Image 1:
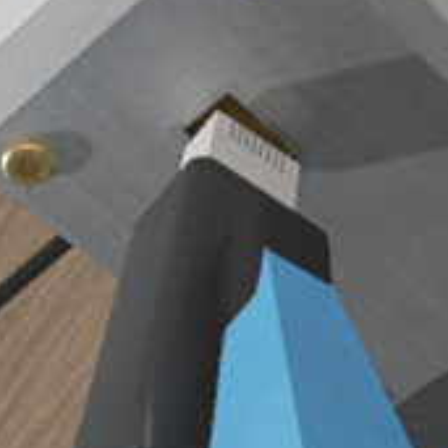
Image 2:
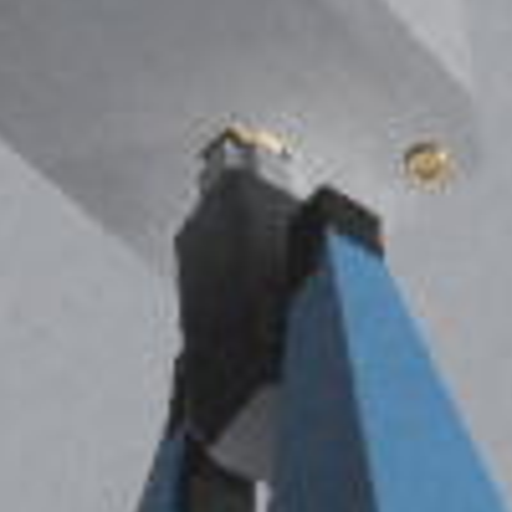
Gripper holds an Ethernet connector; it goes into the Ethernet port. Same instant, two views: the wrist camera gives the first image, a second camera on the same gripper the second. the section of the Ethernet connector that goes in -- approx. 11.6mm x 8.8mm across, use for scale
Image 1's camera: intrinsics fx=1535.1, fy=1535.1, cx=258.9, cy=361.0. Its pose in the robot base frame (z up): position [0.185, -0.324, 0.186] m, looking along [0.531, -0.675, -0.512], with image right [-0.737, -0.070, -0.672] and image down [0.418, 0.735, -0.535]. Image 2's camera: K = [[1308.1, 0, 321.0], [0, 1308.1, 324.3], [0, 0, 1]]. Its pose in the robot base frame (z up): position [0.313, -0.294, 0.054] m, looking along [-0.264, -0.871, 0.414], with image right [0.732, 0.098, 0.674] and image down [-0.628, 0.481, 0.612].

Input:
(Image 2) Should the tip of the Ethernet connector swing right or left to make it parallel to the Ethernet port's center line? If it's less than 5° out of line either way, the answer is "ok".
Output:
right

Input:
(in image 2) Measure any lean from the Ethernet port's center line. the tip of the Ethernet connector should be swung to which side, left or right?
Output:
right

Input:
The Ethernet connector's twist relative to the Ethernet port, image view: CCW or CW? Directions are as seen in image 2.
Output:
CCW

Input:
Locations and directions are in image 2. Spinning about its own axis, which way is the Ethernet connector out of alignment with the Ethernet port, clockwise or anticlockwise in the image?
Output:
It's out anticlockwise.

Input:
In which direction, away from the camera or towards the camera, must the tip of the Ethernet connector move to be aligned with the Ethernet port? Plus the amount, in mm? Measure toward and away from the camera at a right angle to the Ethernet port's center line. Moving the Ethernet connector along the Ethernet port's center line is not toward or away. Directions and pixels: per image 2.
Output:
0.2 mm away

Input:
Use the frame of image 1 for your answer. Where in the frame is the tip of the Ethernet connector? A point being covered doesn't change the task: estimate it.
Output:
(242, 155)

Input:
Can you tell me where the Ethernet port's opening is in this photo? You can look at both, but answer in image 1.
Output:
(241, 143)

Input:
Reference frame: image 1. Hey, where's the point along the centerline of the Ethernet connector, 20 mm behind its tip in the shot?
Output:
(222, 259)

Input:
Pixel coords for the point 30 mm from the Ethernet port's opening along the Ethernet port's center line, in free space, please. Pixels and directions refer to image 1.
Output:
(255, 304)

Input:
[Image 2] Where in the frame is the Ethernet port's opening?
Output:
(247, 168)

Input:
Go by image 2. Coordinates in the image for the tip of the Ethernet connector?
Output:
(246, 174)

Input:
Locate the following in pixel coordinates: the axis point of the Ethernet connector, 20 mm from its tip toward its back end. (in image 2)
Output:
(258, 252)

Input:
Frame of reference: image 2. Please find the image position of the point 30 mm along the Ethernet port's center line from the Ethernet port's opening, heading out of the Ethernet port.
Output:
(229, 289)

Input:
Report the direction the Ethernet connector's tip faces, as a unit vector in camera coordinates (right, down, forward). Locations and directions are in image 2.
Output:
[-0.13, -0.58, 0.81]

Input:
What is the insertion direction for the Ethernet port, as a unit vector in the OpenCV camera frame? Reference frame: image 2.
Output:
[0.03, -0.58, 0.81]

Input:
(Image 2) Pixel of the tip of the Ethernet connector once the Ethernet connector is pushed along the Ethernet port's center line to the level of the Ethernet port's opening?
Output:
(247, 166)

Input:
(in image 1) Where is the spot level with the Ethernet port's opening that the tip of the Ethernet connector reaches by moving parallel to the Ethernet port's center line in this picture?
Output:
(242, 144)
